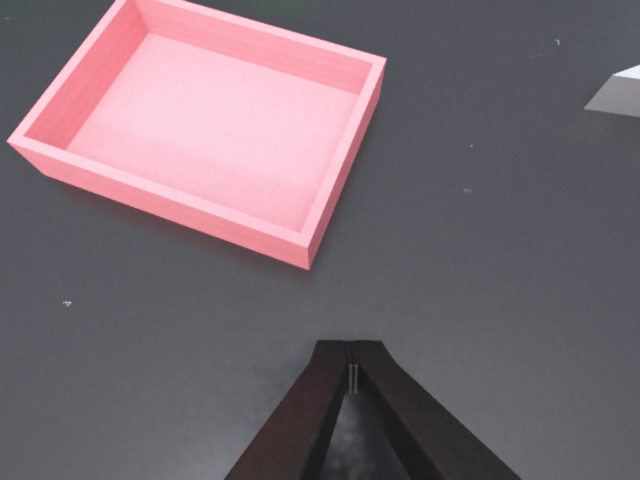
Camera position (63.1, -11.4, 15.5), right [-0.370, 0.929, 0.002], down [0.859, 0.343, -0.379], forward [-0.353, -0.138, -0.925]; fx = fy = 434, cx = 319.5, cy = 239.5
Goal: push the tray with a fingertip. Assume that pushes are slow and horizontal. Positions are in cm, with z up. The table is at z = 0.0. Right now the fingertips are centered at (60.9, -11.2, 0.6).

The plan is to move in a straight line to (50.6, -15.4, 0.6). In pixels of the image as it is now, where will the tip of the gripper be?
(340, 89)

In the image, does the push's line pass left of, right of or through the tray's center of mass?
Right of it

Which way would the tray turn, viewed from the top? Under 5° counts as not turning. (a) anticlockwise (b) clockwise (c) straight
a

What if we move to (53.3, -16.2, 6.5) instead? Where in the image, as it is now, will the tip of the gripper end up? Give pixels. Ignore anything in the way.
(291, 4)

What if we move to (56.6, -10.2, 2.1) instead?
(424, 235)

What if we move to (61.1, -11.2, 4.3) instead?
(356, 338)

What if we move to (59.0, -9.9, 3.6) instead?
(421, 290)
